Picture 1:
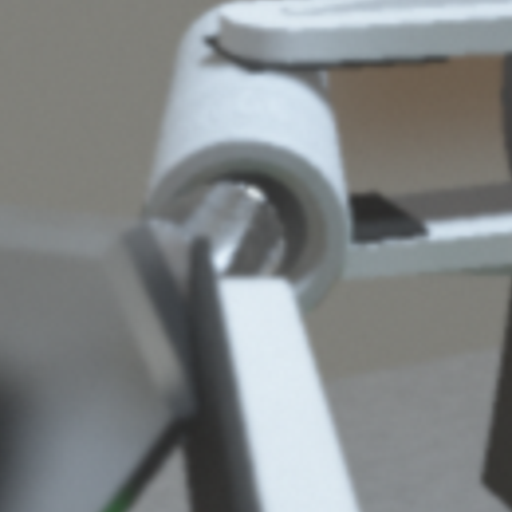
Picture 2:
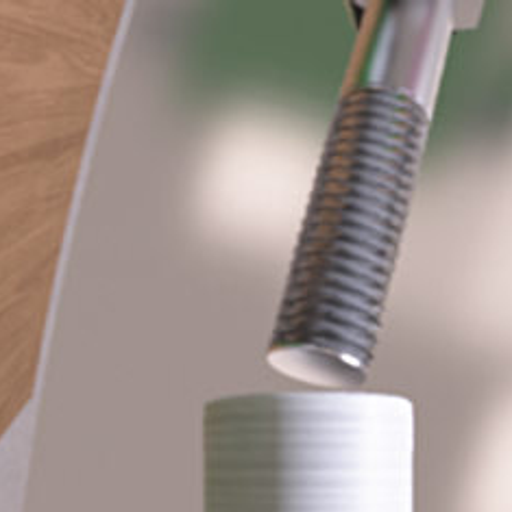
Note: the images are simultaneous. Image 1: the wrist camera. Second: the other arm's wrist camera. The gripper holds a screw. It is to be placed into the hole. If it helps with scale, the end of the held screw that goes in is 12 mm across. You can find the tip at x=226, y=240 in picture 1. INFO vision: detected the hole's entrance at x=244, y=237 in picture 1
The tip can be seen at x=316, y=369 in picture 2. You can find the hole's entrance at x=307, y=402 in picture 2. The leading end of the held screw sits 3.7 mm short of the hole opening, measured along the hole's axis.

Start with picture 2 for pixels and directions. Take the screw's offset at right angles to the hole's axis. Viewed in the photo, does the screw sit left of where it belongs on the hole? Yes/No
No
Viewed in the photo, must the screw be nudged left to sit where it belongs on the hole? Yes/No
Yes
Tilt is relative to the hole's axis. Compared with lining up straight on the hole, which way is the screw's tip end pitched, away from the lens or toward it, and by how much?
Toward the lens, 10°
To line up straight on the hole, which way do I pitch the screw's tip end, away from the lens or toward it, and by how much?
Away from the lens, 10°
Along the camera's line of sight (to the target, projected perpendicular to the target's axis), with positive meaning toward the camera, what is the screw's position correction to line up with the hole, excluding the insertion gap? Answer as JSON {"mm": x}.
{"mm": 1.8}
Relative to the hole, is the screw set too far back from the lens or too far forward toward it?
Too far back from the lens, 1.8 mm.
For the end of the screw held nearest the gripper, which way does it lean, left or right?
right
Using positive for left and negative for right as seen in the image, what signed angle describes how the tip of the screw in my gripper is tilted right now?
14°
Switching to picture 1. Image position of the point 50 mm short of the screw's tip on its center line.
x=91, y=334
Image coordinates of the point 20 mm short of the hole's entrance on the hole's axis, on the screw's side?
x=241, y=319
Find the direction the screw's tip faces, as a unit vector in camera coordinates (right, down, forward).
[0.31, -0.02, 0.95]
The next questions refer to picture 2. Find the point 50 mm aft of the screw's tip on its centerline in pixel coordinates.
x=405, y=32
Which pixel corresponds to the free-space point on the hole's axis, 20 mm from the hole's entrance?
x=307, y=222
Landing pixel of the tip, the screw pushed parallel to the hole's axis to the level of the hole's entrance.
x=316, y=403
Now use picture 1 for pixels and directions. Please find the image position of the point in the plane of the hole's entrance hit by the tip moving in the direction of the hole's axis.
x=227, y=227
